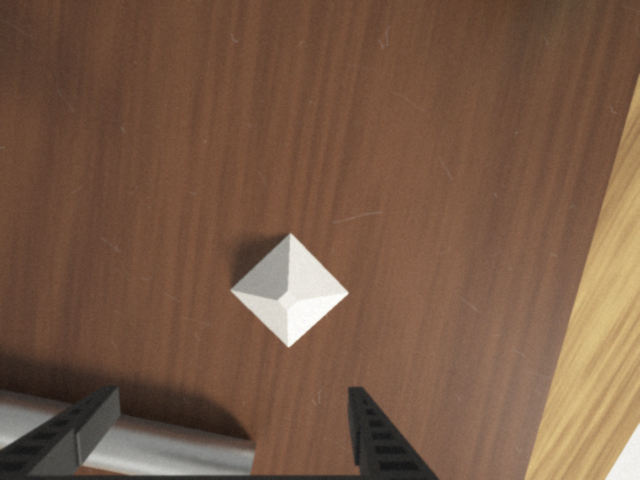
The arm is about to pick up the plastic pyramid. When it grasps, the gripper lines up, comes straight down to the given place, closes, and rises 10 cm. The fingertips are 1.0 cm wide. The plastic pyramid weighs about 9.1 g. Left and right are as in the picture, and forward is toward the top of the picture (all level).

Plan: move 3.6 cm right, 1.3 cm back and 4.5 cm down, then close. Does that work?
No.

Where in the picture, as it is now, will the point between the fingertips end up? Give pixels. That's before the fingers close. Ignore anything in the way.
[334, 372]
